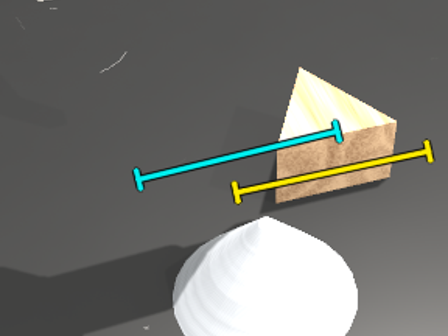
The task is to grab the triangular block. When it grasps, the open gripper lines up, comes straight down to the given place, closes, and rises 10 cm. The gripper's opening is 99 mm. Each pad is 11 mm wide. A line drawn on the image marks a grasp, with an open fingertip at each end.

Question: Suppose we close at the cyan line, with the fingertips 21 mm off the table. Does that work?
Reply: No
